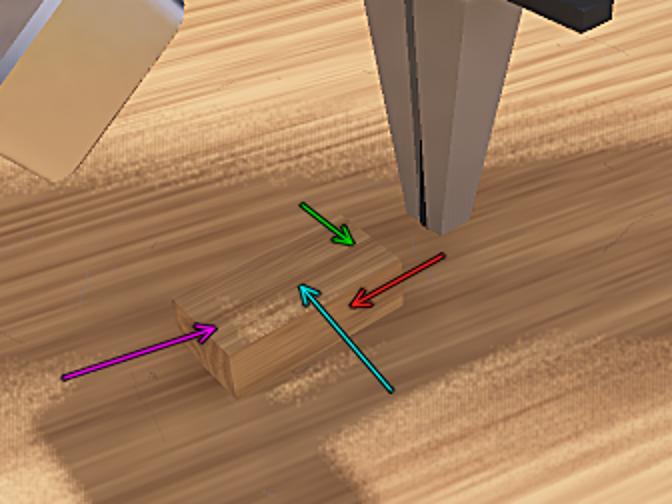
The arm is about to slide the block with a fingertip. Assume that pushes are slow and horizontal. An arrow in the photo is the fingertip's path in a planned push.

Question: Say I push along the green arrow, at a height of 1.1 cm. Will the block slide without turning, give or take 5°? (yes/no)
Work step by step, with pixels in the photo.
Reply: The push goes from [302, 205] to [351, 243].
In the photo, it goes mostly right.
The center of mass is at [291, 301]. Projected to the push's height, it's at [290, 293].
The push's line passes above the center of mass.
Pushing right, above the center of mass, turns it clockwise.
Answer: no
